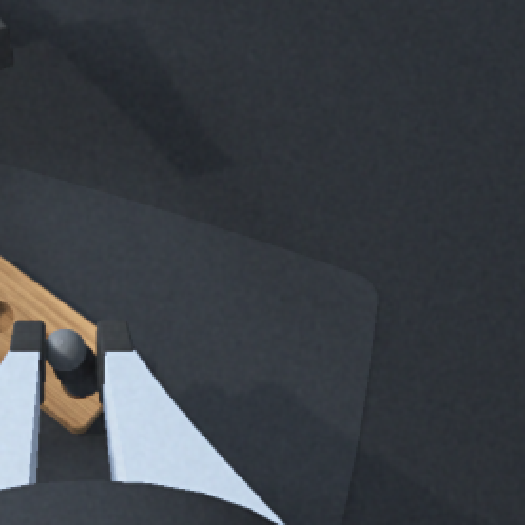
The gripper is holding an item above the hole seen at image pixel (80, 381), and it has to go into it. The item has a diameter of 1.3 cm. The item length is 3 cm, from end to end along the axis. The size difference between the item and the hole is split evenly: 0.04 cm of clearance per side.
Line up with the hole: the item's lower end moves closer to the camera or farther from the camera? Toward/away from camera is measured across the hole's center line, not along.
farther
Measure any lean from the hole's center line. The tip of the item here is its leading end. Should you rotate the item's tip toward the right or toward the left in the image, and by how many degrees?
Toward the left, 14.7°
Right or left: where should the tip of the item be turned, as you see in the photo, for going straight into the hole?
left
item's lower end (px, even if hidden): (84, 377)
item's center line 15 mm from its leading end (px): (72, 361)
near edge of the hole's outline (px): (78, 399)
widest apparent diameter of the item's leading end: 39 px
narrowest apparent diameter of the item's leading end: 36 px
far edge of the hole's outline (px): (82, 363)
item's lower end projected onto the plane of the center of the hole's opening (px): (81, 403)
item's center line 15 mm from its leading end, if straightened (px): (86, 361)
